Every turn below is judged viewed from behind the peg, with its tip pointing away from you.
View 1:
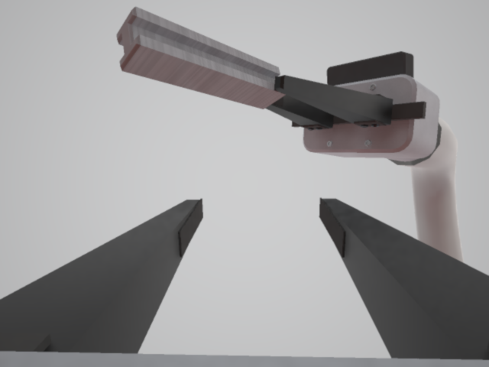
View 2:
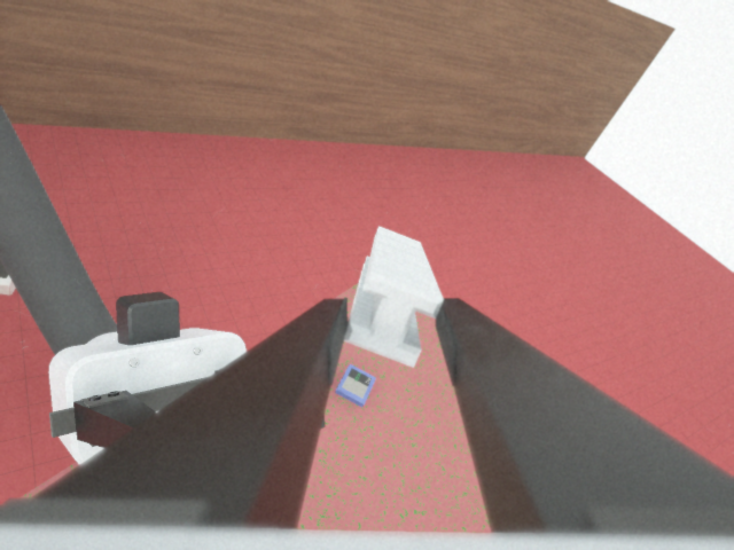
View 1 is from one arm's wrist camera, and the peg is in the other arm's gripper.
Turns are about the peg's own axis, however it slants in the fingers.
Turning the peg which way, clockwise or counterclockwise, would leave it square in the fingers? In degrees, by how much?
counterclockwise, 22°
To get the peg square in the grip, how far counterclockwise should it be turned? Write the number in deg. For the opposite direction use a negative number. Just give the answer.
22
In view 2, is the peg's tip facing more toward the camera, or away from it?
away
